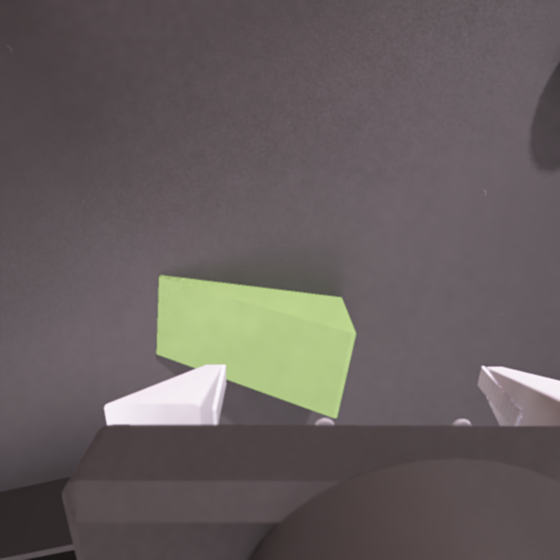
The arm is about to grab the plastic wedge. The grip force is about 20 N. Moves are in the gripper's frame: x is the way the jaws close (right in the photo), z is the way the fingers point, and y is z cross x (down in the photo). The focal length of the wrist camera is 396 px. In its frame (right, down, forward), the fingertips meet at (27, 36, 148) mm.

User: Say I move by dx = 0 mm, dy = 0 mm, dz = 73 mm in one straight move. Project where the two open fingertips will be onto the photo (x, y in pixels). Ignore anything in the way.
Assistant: (241, 297) and (414, 299)

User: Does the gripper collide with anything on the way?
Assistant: Yes

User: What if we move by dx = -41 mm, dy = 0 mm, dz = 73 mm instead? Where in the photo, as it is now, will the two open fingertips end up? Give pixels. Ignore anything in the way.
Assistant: (167, 297) and (341, 298)

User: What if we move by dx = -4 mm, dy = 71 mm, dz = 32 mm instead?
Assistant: (231, 456) and (415, 457)

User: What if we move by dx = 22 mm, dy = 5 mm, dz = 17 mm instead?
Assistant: (283, 361) and (509, 363)

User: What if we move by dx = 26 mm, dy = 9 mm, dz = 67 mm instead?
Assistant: (290, 318) and (465, 320)

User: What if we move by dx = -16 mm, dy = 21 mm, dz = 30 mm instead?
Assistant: (199, 375) and (405, 376)

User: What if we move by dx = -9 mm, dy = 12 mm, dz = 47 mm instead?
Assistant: (220, 340) and (411, 341)

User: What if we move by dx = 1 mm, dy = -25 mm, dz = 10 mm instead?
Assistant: (228, 301) and (480, 303)
